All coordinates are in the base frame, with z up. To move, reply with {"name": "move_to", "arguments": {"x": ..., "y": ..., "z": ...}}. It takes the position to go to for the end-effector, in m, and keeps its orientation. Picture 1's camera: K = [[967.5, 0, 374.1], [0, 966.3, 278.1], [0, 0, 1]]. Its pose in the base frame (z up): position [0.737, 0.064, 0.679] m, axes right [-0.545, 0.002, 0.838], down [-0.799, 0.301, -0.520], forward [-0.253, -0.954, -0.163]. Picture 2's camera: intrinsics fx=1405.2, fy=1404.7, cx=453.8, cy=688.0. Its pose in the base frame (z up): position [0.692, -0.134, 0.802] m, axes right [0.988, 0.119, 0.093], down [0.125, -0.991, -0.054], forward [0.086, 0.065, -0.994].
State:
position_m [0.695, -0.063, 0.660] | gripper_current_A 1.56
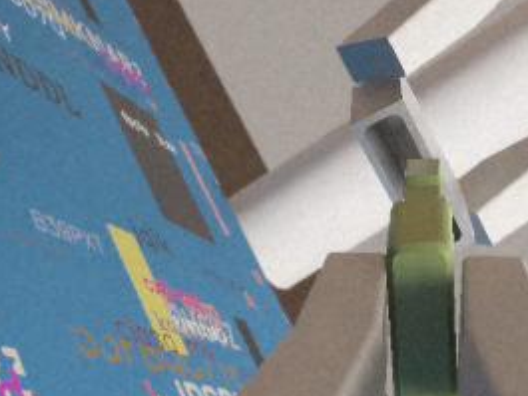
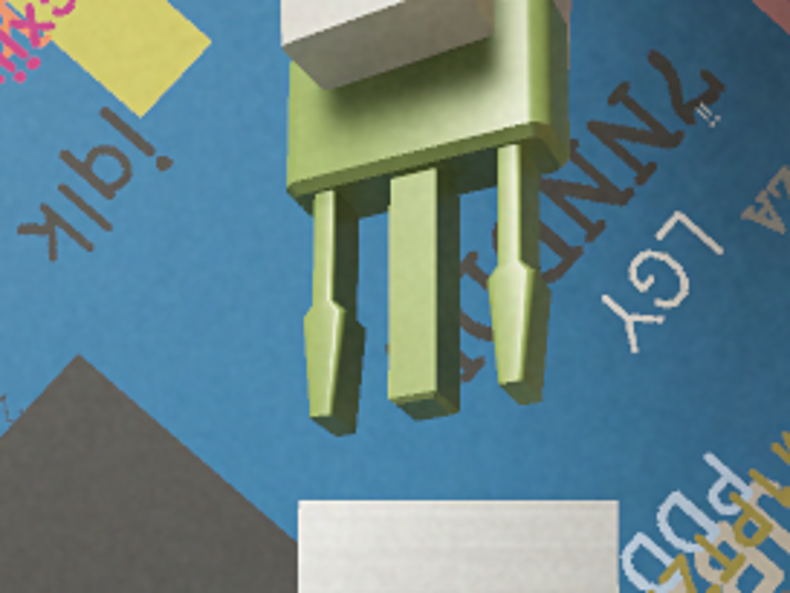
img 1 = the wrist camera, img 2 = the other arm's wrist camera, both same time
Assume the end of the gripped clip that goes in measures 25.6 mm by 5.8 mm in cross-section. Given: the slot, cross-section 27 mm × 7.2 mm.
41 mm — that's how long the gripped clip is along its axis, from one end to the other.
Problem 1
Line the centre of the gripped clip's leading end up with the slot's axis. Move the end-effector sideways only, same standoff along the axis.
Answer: {"name": "move_to", "arguments": {"x": 0.698, "y": -0.063, "z": 0.660}}
